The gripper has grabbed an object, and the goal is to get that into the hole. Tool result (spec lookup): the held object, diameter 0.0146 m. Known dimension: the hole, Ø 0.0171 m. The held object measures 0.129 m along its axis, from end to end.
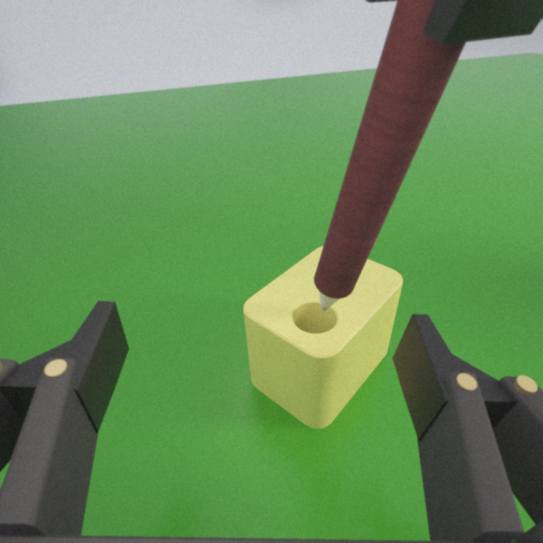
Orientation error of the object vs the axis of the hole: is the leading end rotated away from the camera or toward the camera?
away
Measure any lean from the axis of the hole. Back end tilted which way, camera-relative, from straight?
Toward the camera.
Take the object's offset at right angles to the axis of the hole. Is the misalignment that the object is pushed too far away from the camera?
Yes
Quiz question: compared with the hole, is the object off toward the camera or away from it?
Away from it
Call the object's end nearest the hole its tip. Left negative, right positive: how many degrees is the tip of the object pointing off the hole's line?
-9°
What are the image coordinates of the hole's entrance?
[314, 316]
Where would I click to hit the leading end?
[323, 309]
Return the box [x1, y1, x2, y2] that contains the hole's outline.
[292, 301, 337, 332]
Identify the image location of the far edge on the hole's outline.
[315, 301]
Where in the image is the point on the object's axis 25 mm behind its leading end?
[338, 269]
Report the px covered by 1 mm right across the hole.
2.6
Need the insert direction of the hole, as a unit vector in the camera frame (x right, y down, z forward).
[0.04, 0.80, 0.60]
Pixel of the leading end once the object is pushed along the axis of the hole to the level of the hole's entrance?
[323, 310]
